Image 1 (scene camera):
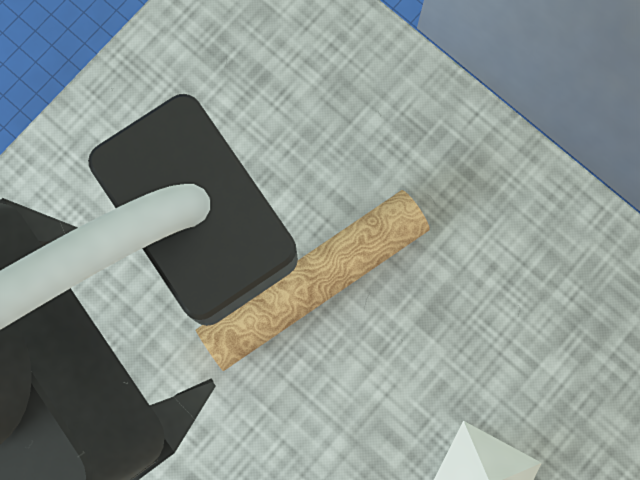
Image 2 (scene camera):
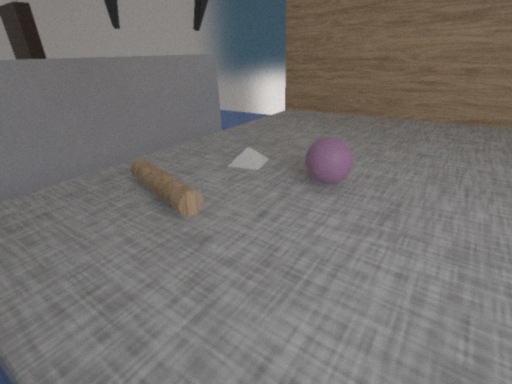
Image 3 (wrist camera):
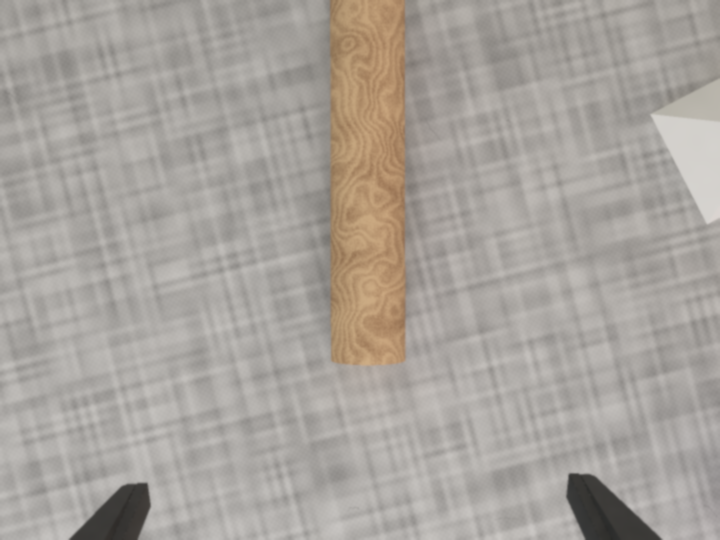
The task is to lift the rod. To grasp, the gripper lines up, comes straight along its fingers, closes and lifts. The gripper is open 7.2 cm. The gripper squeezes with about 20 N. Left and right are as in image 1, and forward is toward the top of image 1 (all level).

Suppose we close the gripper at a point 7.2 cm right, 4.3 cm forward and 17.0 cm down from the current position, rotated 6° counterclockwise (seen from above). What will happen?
It slips out of the fingers as they lift.
